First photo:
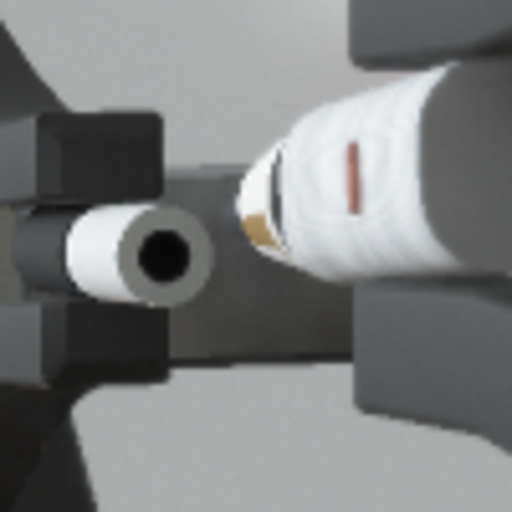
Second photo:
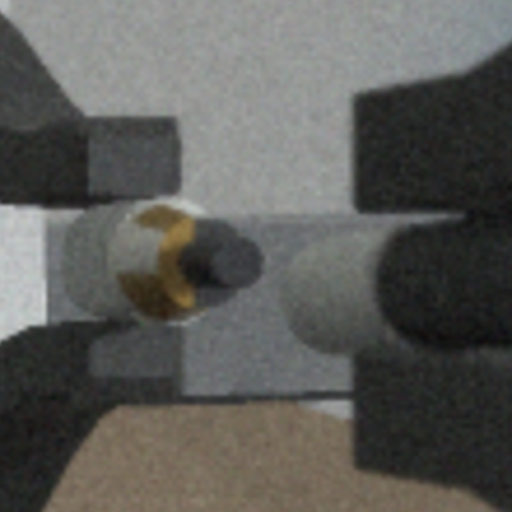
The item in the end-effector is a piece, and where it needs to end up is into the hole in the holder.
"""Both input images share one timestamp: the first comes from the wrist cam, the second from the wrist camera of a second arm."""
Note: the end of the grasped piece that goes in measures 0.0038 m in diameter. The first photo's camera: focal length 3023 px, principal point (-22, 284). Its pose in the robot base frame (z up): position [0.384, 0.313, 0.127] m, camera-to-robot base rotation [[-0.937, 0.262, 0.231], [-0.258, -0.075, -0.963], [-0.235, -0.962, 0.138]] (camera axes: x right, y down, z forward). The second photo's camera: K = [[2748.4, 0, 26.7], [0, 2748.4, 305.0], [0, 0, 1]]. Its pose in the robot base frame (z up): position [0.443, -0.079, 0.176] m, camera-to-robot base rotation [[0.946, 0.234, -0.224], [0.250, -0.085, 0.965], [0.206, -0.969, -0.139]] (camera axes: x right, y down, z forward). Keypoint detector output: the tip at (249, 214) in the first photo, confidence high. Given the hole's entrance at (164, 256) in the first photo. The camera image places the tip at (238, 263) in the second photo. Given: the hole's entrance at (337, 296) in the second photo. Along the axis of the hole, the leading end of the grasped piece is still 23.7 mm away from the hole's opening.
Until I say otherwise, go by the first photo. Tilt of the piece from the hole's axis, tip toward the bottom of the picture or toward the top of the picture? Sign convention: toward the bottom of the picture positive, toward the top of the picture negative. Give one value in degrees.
+3
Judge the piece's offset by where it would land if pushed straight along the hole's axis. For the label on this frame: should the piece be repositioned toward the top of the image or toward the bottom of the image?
Bottom
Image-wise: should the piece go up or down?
Down
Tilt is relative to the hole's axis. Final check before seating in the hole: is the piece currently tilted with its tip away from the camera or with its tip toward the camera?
It is tilted with its tip 6° away from the camera.
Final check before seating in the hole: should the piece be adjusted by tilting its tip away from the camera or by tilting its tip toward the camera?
It should be adjusted by tilting its tip 6° toward the camera.
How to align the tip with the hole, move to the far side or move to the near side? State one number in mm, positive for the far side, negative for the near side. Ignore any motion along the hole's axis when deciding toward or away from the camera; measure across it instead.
+1
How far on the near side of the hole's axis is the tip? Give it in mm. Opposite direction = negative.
+1
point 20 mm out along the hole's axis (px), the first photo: (249, 262)
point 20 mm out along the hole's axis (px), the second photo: (240, 306)
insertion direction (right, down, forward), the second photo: [0.23, -0.03, -0.97]
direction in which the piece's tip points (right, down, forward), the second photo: [0.13, 0.02, -0.99]
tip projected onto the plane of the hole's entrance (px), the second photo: (353, 245)
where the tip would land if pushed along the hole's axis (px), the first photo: (149, 213)
